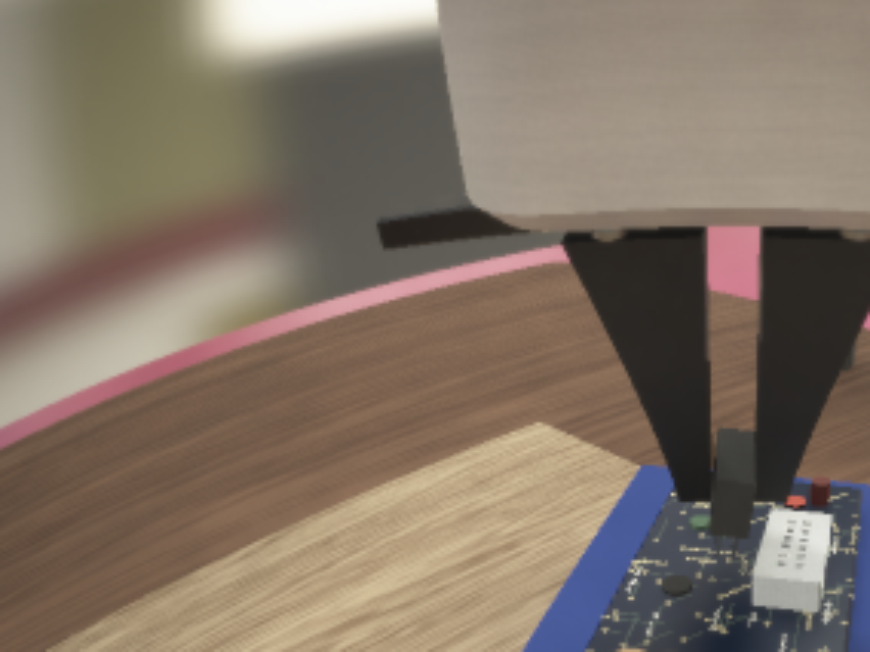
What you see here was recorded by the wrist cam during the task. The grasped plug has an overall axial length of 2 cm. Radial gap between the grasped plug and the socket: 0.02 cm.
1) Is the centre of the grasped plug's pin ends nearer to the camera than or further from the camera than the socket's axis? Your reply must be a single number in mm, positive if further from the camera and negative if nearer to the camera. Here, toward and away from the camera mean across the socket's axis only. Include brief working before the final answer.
Leading end at (725, 532), socket at (794, 542)
Gap along the axis ≈ 1.1 mm
Pushed straight in, it lands at (725, 537)
Its miss has a component of 4.1 px further from the camera
Scale that way ≈ 2.4 px/mm
Offset = 4.1 / 2.4 = 1.7 mm
So: +1.7
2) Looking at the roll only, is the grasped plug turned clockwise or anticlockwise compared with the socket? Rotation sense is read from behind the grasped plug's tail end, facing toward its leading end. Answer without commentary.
anticlockwise
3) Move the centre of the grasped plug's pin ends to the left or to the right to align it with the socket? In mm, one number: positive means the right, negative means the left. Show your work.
Leading end at (725, 532), socket at (794, 542)
Gap along the axis ≈ 1.1 mm
Pushed straight in, it lands at (725, 537)
Its miss has a component of 69.2 px to the left
Scale that way ≈ 4.59 px/mm
Offset = 69.2 / 4.59 = 15.1 mm
So: +15.1
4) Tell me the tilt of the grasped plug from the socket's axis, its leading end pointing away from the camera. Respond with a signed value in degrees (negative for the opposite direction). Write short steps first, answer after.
If it were straight, the grasped plug would be seen about 59° from end-on
It's seen about 55° from end-on
Its tail end leans 59 - 55 = 4° nearer to the camera, so its leading end points further from the camera
So: +4
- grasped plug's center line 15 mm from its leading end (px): (733, 474)
